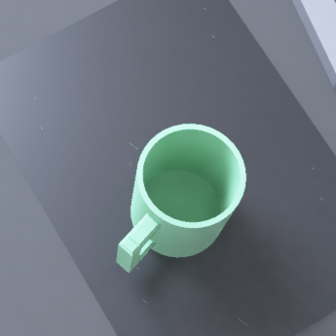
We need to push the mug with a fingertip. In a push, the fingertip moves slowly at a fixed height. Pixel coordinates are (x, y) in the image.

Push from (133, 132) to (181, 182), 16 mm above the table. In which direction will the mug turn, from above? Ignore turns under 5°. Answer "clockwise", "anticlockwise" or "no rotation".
clockwise
